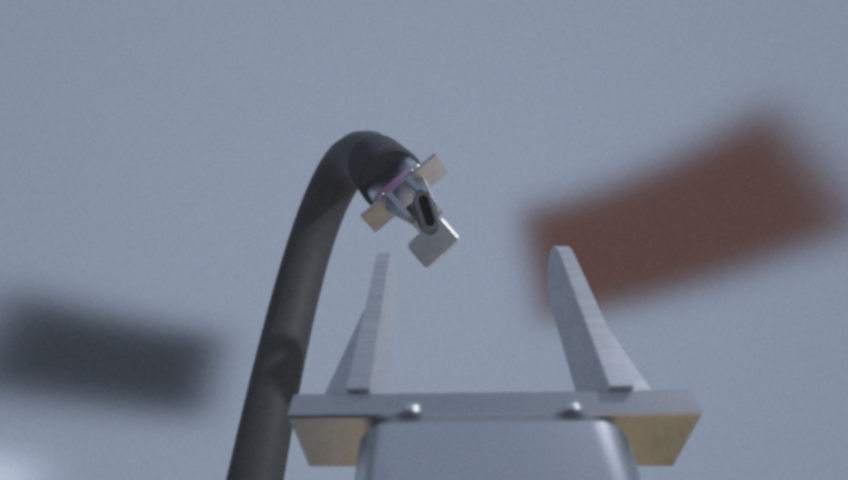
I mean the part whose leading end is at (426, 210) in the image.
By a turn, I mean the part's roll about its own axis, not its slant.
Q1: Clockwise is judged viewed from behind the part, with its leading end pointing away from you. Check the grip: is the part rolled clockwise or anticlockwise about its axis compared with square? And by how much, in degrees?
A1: 22° anticlockwise
